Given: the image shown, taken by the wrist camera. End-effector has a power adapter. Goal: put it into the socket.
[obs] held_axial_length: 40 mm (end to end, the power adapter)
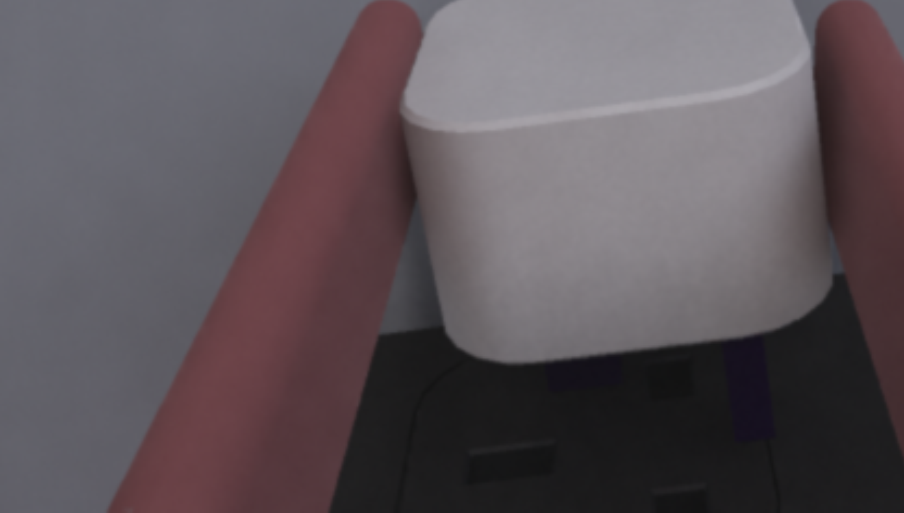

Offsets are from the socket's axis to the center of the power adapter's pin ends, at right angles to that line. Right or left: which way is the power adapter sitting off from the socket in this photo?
right
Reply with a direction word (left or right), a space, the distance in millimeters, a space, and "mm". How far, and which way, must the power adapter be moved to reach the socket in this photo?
left 8.9 mm
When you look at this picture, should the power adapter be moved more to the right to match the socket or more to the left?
left
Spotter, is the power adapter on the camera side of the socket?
No
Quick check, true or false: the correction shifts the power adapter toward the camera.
True
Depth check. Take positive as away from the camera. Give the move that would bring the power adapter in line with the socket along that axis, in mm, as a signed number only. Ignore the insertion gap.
-8.9
